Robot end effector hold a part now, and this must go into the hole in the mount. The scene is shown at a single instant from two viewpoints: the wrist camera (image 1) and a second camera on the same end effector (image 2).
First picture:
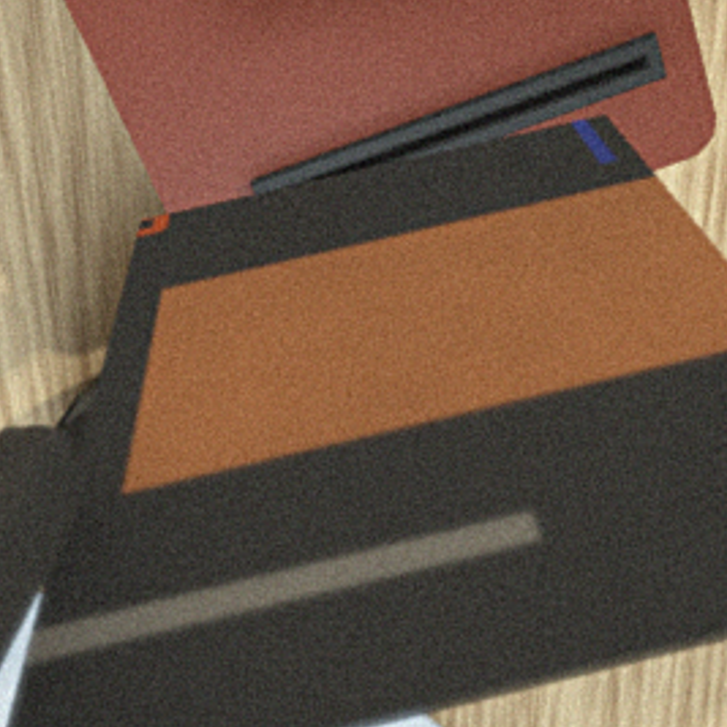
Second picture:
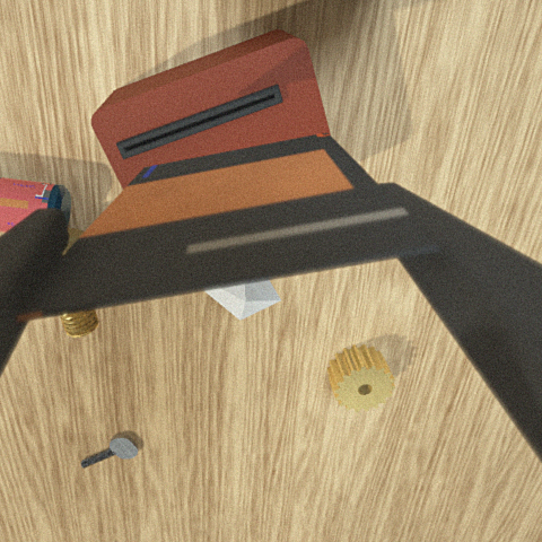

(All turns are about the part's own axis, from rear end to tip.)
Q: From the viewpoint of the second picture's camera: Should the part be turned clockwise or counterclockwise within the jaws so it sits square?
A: Clockwise

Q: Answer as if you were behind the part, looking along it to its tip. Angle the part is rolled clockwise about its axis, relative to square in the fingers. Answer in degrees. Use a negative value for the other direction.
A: -8

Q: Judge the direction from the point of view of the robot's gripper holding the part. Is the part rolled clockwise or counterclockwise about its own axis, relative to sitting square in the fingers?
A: Counterclockwise

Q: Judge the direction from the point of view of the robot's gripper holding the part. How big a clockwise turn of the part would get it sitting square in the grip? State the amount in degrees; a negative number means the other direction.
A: 8

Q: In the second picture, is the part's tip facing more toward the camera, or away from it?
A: Away
